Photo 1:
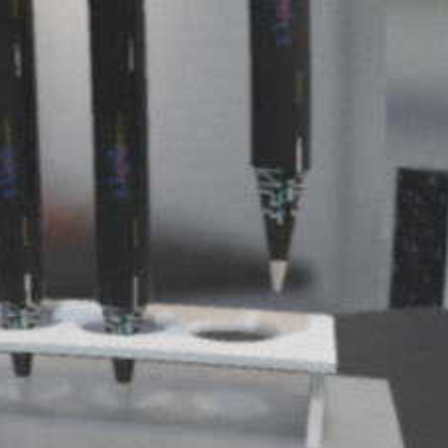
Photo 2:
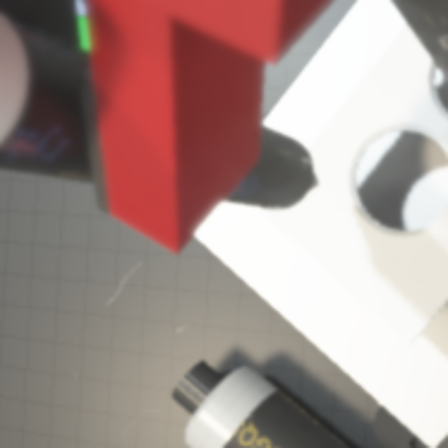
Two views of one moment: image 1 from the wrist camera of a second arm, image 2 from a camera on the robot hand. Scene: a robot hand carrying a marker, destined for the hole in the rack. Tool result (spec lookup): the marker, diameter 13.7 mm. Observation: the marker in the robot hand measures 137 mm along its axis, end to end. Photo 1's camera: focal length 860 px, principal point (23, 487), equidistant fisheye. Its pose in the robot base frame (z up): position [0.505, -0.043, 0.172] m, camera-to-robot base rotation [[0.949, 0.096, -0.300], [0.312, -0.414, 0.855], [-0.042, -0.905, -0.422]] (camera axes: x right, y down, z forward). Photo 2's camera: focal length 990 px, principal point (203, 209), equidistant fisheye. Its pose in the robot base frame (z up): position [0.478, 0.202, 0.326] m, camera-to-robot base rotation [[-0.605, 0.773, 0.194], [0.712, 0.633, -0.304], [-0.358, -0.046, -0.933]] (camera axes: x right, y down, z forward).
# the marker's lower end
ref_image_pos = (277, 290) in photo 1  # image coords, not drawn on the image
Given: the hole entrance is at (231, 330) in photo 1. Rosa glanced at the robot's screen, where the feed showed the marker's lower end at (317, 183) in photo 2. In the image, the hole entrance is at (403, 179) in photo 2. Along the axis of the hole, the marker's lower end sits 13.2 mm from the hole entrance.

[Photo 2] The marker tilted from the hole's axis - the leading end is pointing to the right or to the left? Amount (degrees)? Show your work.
Leading end at (317, 183)
50 mm back along its center line: (237, 160)
If it were straight, that would be at (237, 160)
The difference has a component of 0.0 px to the left
At about 6.09 px/mm, that's 0.0 / 6.09 = 0.0 mm
Its tail end leans asin(0.0 / 50) = 0° that way
Final answer: 0 deg
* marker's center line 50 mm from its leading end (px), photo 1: (280, 72)
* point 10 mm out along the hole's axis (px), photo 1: (232, 290)
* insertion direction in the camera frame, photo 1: [0.04, 0.91, 0.42]
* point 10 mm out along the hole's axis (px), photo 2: (395, 175)
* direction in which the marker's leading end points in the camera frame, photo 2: [0.36, 0.05, 0.93]
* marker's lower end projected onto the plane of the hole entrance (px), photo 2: (332, 187)
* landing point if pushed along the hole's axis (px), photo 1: (274, 344)
